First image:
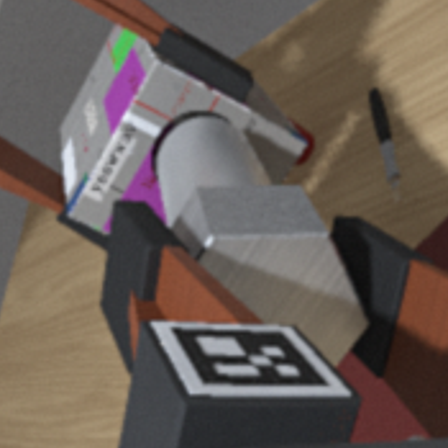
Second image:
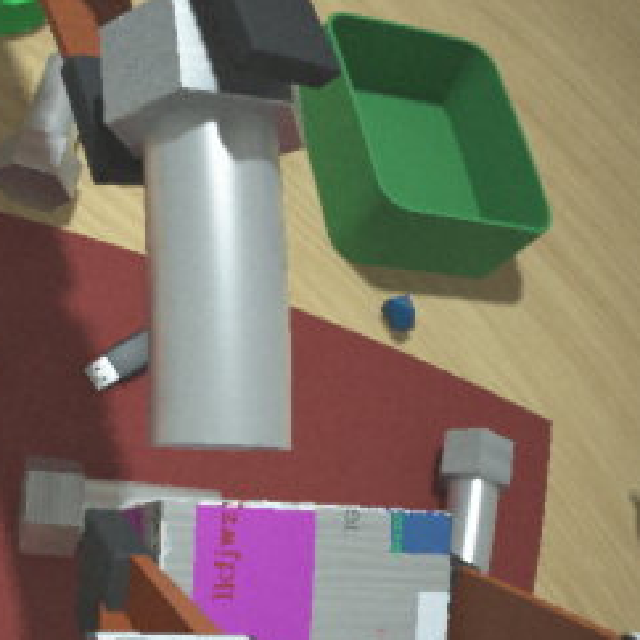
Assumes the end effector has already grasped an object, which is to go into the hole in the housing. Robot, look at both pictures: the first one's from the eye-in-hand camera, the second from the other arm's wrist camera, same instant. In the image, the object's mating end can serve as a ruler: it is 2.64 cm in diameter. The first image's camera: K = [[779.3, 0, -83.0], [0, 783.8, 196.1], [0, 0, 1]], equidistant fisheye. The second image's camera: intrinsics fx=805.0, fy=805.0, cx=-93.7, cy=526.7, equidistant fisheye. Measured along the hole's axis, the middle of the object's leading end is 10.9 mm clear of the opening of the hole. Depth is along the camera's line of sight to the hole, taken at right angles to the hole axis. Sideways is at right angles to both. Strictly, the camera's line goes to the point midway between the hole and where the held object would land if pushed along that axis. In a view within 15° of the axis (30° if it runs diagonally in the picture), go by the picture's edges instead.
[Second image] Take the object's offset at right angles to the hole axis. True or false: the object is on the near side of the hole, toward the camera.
True
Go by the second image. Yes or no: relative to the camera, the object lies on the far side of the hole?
No
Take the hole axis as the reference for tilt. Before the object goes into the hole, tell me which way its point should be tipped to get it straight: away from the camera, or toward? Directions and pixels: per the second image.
Toward
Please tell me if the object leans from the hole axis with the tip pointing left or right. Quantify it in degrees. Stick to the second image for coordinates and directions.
left, 1 deg
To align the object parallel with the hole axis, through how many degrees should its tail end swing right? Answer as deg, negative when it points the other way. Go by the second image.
-1
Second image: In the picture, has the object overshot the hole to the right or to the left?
It has overshot to the left.
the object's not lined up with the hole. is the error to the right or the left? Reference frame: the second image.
to the left
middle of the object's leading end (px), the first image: x=205, y=164
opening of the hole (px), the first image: x=197, y=156
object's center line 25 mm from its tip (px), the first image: x=218, y=200
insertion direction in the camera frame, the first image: [0.14, -0.43, 0.89]
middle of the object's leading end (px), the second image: x=218, y=447
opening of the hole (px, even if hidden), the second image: x=225, y=509
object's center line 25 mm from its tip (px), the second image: x=218, y=309
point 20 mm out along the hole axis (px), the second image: x=226, y=399
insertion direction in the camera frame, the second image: [-0.04, 1.00, -0.02]
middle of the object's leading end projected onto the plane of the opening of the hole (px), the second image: x=217, y=508
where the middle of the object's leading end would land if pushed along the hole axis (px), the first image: x=197, y=148
